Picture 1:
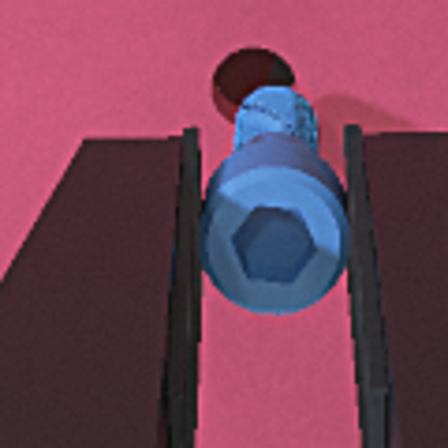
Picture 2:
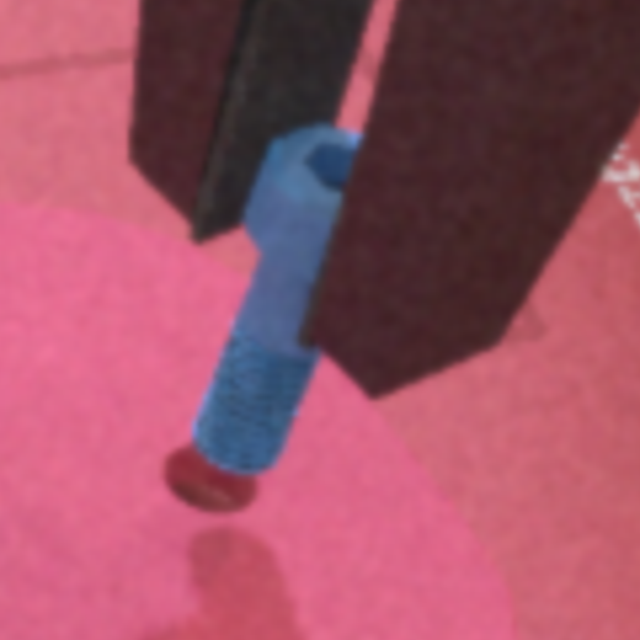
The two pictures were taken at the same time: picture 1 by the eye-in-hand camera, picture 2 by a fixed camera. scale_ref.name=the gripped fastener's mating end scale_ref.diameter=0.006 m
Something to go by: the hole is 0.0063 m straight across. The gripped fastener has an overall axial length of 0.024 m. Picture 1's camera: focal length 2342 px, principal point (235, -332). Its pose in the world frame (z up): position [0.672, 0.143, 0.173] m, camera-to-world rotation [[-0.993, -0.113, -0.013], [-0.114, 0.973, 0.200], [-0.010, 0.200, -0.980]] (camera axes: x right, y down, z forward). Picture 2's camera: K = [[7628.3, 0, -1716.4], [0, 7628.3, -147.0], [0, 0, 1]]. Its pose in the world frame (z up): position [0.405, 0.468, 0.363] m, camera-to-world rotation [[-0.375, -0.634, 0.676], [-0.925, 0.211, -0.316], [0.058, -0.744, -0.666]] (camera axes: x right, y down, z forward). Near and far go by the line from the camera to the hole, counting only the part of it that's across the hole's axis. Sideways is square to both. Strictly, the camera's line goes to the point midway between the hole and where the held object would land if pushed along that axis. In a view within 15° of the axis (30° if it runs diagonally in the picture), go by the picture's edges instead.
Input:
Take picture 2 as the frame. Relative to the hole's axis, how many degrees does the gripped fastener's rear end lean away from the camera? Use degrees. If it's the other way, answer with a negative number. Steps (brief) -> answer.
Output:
Tip at (234, 445)
20 mm back along its center line: (327, 212)
If it were straight, that would be at (308, 223)
The difference has a component of 17.0 px away from the camera
At about 10.64 px/mm, that's 17.0 / 10.64 = 1.6 mm
Its rear end leans asin(1.6 / 20) = 5° that way, so its tip points towards the camera
Answer: 5

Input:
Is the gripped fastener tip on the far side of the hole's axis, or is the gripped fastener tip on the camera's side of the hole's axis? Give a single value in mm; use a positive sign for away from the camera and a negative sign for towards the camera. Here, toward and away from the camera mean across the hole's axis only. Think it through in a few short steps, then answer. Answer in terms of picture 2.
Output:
Picture 2: tip at (234, 445), hole at (210, 478)
Picture 1: tip at (276, 125), hole at (253, 88)
Let g be the gap along the axis, d the offset away from picture 2's camera, and s the offset to the right in picture 2
s ≈ 0.8 mm
In picture 2 it looks 2.5 mm out along the axis: 0.73 g + 0.69 d = 2.5
In picture 1 it looks 2.6 mm out along the axis: 0.37 g - 0.73 d - 0.58 s = 2.6
Solving: g = 5.0 mm, d = -1.7 mm
Answer: -1.7
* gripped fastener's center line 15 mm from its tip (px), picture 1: (275, 197)
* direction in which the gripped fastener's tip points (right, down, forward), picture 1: [0.02, -0.11, 0.99]
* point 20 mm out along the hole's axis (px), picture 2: (282, 259)
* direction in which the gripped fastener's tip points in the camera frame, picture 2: [-0.13, 0.77, 0.62]
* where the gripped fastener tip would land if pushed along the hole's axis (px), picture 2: (217, 499)
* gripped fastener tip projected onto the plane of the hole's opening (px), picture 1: (276, 98)

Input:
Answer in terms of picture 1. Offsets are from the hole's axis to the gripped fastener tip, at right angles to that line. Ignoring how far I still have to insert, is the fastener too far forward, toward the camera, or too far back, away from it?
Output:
It's too far back.

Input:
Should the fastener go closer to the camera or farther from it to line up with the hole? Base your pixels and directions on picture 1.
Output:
Closer
